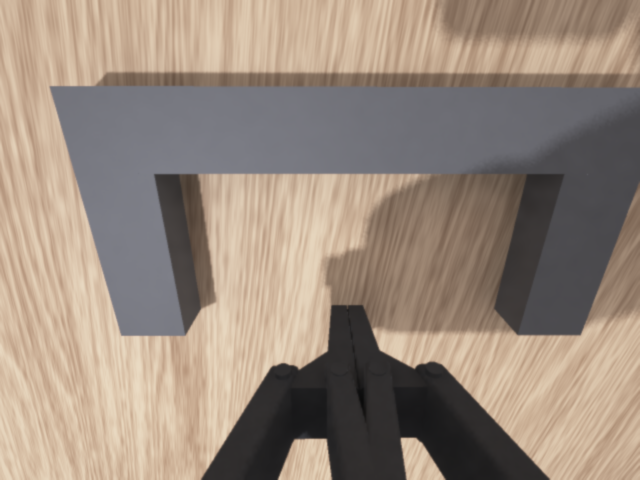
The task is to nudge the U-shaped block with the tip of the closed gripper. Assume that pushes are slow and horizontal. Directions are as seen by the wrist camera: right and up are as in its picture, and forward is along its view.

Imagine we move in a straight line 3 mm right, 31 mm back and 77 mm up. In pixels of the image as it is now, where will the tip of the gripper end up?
[366, 84]

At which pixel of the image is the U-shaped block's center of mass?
[355, 185]

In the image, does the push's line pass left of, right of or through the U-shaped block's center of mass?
Through it

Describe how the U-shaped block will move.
It slides along with almost no turn.

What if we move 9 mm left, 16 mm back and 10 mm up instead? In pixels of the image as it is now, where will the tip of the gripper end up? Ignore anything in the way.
[323, 308]
